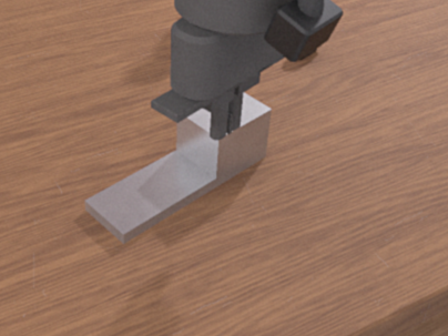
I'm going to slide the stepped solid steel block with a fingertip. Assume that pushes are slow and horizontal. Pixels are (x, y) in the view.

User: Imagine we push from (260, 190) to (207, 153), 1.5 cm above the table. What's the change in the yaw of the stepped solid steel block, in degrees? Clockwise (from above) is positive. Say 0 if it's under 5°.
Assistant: 0
